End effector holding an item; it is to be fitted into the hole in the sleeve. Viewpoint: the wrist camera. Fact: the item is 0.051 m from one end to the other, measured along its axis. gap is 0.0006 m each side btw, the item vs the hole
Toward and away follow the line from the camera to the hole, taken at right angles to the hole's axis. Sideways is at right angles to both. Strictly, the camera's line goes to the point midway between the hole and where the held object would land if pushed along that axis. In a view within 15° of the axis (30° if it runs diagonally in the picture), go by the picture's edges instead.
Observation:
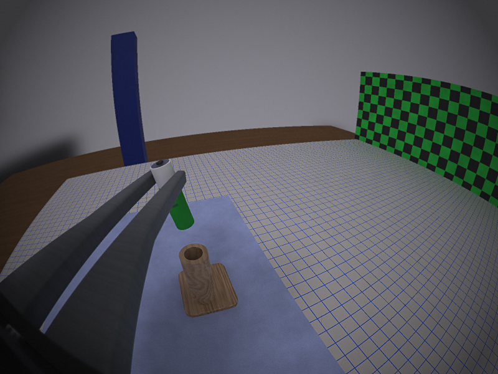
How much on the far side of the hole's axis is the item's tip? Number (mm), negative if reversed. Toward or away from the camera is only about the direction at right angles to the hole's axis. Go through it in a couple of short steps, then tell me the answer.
Bottom at [185, 223], hole at [193, 253]
Gap along the axis ≈ 26.8 mm
Pushed straight in, it lands at [191, 250]
Its miss has a component of 3.7 px further from the camera
Scale that way ≈ 0.84 px/mm
Offset = 3.7 / 0.84 = 4.4 mm
So: 4.4
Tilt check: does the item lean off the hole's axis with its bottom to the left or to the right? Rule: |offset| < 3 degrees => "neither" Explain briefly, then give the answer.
Bottom at [185, 223]
50 mm back along its center line: [160, 163]
If it were straight, that would be at [174, 159]
The difference has a component of 15.0 px to the left
At about 1.54 px/mm, that's 15.0 / 1.54 = 9.7 mm
Its back end leans asin(9.7 / 50) = 11° that way, so its bottom points to the right
So: Right
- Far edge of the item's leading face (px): [184, 218]
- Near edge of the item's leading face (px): [186, 229]
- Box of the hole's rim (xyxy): [184, 246, 202, 260]
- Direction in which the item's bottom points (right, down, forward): [0.19, 0.85, 0.50]
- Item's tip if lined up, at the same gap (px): [187, 227]
